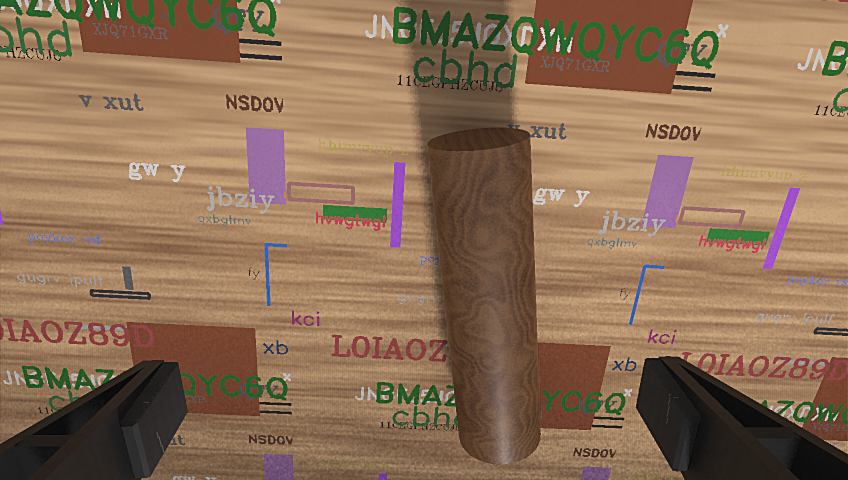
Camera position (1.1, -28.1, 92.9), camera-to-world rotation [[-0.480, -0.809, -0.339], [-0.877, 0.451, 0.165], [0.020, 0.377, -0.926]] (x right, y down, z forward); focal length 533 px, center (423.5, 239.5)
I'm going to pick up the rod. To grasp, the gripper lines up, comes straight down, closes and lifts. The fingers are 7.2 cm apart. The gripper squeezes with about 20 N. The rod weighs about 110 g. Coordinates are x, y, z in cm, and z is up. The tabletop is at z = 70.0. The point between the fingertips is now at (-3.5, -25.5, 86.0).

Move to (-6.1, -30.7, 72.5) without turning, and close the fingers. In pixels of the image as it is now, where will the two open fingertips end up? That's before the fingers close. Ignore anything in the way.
(468, 162) and (650, 162)

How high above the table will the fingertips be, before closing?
2.5 cm

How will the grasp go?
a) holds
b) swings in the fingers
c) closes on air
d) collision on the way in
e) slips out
d

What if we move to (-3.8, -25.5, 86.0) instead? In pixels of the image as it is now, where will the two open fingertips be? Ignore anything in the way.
(194, 402) and (642, 398)

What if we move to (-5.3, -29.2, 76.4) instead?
(428, 193) and (648, 193)
